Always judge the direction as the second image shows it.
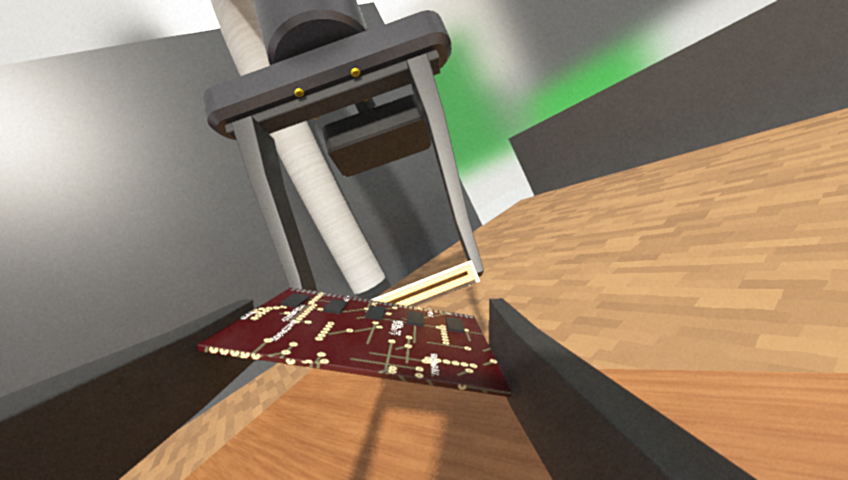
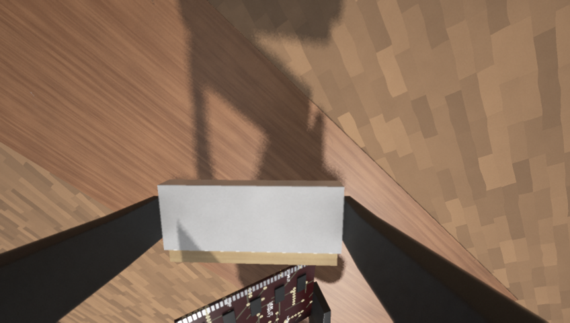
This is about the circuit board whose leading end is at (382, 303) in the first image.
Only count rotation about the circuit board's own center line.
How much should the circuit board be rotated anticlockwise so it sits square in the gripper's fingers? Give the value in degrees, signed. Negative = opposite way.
-9
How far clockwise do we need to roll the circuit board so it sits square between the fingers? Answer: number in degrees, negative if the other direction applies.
9
